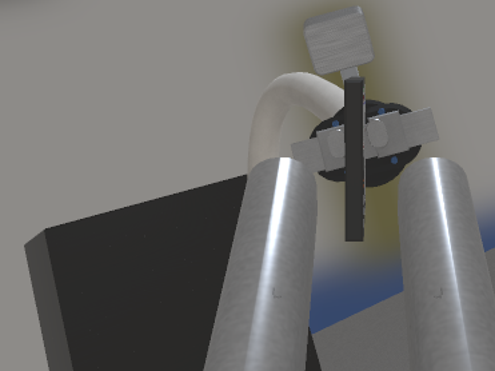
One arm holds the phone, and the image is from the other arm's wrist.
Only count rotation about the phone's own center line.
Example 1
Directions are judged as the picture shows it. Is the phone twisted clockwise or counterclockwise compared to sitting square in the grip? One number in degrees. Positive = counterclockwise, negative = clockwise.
-14.5

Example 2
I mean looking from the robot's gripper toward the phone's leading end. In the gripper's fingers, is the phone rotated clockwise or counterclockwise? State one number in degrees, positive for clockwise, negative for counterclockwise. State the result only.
-14.5
